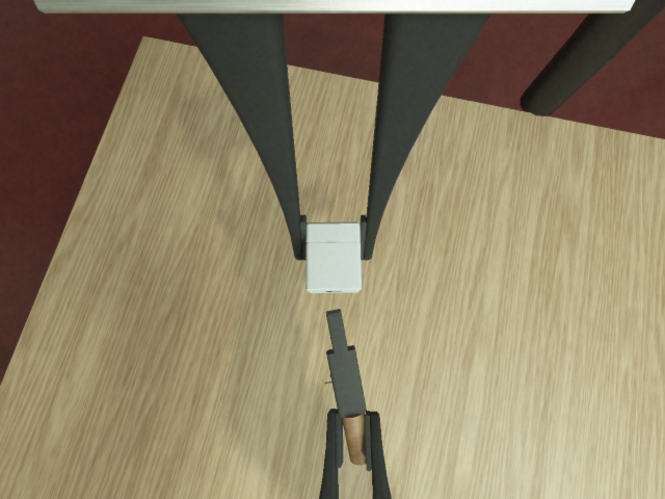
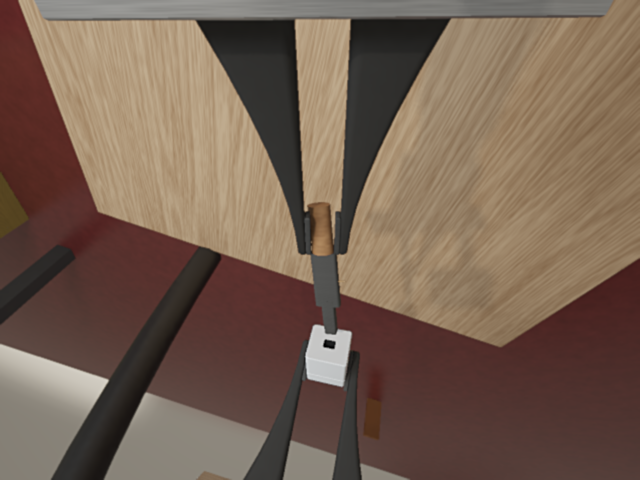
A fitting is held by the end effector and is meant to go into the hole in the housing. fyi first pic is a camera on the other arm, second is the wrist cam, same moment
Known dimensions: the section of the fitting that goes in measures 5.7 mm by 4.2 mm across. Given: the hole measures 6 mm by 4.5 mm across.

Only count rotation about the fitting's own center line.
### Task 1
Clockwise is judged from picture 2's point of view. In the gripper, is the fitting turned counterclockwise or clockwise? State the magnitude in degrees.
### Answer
clockwise, 14.4°
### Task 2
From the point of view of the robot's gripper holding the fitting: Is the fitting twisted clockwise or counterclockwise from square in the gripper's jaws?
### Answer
clockwise
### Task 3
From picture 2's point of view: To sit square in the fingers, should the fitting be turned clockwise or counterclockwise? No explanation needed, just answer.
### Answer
counterclockwise
